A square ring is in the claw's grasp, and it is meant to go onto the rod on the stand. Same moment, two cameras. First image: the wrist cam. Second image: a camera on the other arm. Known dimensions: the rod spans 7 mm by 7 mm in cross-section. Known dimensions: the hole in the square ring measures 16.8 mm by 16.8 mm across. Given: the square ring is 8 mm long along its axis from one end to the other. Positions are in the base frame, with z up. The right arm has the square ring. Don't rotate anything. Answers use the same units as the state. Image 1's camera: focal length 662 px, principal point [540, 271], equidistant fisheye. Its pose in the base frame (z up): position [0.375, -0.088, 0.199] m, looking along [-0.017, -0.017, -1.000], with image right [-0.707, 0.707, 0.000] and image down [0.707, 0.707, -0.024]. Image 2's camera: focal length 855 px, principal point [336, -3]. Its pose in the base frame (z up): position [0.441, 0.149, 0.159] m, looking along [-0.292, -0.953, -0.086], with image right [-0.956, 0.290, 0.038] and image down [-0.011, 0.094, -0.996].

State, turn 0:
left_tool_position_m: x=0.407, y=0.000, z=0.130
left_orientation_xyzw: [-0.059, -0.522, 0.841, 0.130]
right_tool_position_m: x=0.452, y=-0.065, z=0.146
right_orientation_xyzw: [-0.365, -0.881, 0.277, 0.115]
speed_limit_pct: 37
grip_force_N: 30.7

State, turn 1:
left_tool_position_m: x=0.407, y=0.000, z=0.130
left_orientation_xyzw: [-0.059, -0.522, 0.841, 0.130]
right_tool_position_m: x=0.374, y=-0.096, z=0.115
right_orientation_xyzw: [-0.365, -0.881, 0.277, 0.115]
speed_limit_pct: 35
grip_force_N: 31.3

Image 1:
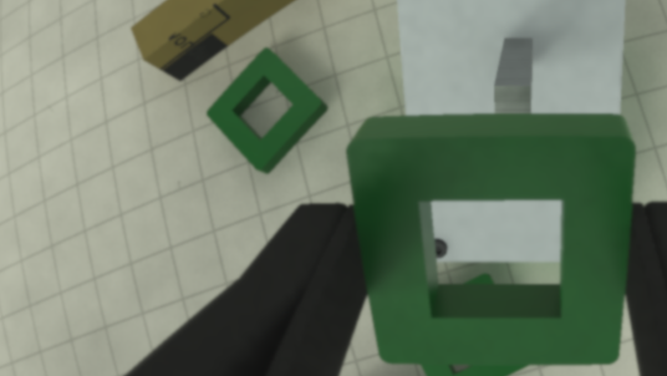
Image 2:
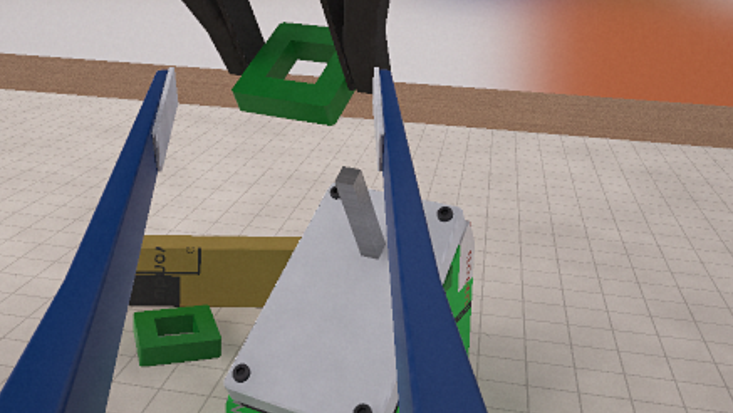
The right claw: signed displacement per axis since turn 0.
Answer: x=-0.078, y=-0.031, z=-0.031

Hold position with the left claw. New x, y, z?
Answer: x=0.407, y=0.000, z=0.130

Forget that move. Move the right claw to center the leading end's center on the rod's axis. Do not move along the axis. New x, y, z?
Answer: x=0.372, y=-0.097, z=0.116
